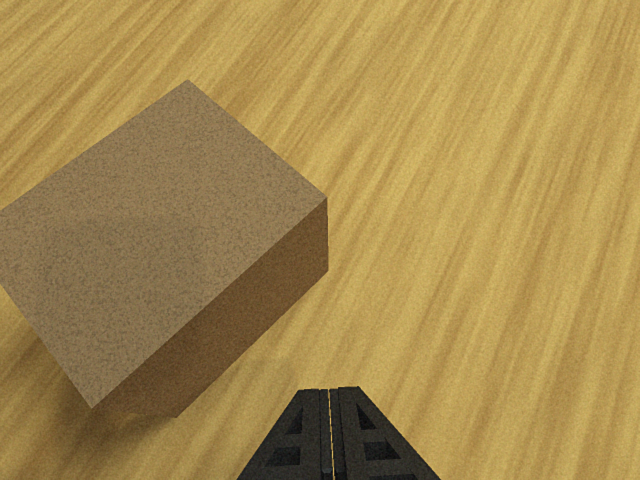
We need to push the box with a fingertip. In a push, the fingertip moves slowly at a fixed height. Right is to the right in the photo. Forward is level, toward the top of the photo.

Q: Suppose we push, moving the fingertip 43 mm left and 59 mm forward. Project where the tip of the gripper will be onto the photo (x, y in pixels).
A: [182, 196]

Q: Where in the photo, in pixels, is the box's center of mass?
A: [181, 256]

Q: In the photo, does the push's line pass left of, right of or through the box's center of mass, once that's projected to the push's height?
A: Right of it

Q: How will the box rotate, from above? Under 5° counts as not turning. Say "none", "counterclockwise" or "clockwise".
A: counterclockwise

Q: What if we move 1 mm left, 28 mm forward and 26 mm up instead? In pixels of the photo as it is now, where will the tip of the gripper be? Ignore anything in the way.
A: [322, 259]

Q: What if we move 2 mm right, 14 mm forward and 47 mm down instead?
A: [336, 374]
